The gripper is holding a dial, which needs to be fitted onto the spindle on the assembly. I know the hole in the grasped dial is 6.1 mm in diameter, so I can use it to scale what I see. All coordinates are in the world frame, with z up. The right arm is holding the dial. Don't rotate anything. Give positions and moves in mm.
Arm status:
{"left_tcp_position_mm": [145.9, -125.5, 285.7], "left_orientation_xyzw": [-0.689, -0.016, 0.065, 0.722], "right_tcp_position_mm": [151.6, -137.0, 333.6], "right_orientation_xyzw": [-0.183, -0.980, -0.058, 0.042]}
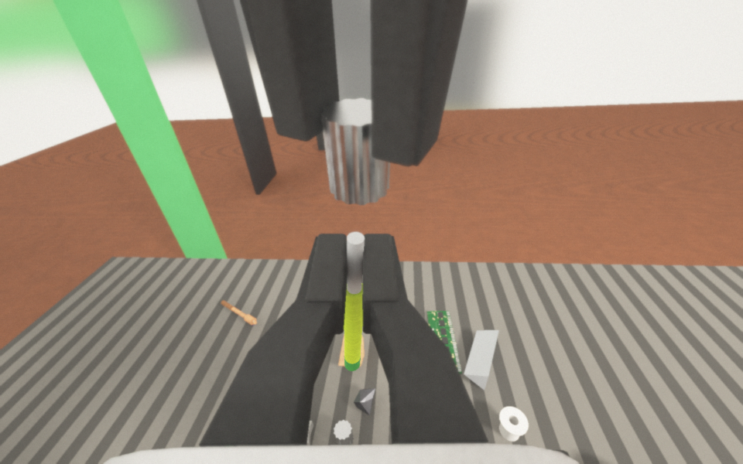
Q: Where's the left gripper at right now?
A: [145.9, -125.5, 285.7]

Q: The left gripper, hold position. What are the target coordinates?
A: [145.9, -125.5, 285.7]
